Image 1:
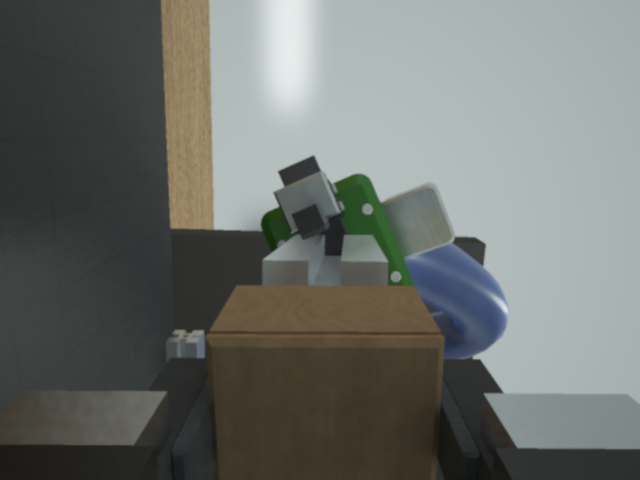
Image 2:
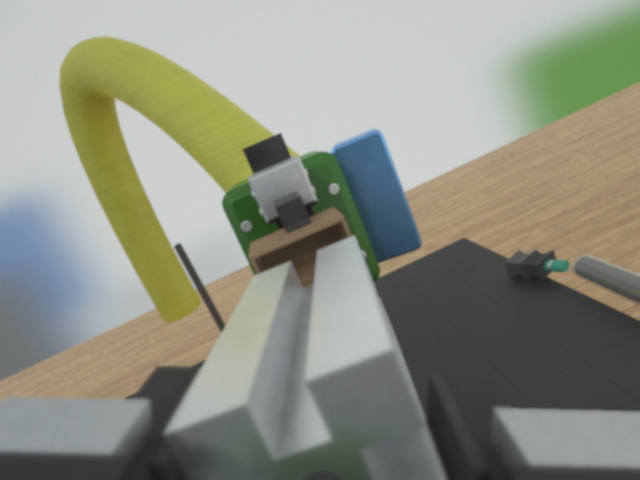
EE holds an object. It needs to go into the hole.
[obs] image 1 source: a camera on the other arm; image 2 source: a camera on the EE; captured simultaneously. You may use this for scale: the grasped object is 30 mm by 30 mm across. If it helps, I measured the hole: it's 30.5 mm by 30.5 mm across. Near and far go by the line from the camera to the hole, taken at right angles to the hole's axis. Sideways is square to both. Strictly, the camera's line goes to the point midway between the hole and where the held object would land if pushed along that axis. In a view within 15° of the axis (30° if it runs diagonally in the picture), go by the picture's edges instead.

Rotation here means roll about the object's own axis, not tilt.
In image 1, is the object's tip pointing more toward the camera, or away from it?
Toward
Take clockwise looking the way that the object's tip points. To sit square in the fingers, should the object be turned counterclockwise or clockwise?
Clockwise
